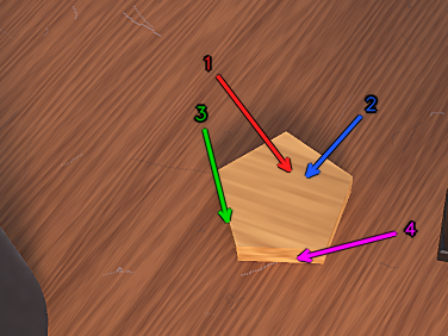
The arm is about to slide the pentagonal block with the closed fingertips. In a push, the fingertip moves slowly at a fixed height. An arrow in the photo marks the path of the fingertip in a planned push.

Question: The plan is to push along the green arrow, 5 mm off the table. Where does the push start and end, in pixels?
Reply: From [204, 130] to [227, 220]

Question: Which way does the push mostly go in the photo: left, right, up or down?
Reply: down

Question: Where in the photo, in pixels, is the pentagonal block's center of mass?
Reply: [283, 201]

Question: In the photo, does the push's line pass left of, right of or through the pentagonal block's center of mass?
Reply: Left of it

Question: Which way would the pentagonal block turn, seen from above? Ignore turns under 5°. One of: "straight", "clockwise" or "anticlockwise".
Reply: anticlockwise
